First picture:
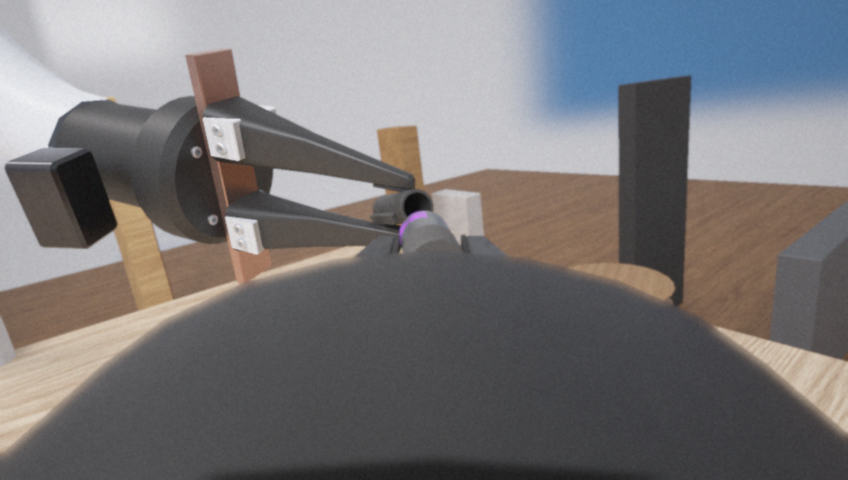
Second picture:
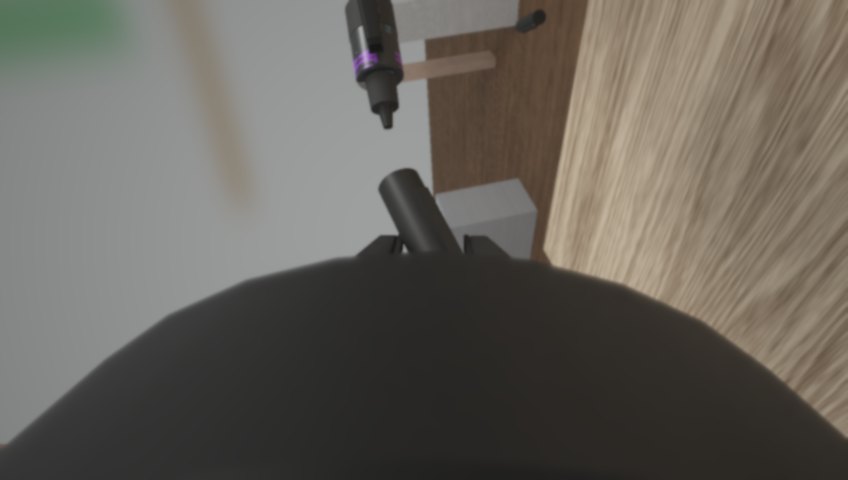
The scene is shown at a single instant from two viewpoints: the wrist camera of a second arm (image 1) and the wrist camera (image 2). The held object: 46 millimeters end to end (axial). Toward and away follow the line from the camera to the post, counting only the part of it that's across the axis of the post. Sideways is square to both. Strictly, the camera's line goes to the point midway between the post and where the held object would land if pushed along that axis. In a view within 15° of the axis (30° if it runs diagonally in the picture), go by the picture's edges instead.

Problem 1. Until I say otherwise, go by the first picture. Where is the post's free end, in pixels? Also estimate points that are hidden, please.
(417, 219)
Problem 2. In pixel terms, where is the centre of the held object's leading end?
(417, 206)
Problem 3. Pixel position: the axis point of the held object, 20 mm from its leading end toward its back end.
(402, 208)
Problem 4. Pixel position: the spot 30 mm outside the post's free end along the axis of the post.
(409, 198)
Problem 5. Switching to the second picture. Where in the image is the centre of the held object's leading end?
(398, 182)
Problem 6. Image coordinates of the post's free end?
(388, 127)
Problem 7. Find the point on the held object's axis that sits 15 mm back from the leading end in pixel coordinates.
(418, 221)
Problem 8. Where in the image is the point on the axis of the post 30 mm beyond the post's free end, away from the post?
(403, 219)
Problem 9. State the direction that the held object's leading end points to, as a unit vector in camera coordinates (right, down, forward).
[-0.41, -0.81, 0.41]
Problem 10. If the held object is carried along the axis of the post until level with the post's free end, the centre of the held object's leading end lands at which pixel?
(389, 129)
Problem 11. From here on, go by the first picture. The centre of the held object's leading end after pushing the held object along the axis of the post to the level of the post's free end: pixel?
(423, 220)
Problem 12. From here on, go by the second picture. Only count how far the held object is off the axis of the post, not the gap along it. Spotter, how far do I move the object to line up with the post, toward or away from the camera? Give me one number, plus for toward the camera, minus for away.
+1.7 mm
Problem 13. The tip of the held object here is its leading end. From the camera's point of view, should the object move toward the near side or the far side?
Toward the near side.
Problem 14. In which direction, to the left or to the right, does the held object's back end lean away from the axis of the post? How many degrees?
15.1° right
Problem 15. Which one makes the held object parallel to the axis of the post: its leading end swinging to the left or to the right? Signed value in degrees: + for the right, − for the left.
15.1
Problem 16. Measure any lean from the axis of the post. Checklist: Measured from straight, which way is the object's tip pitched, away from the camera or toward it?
The tip is pitched 13.3° away from the camera.
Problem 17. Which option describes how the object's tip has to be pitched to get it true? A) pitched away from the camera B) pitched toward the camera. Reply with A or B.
B
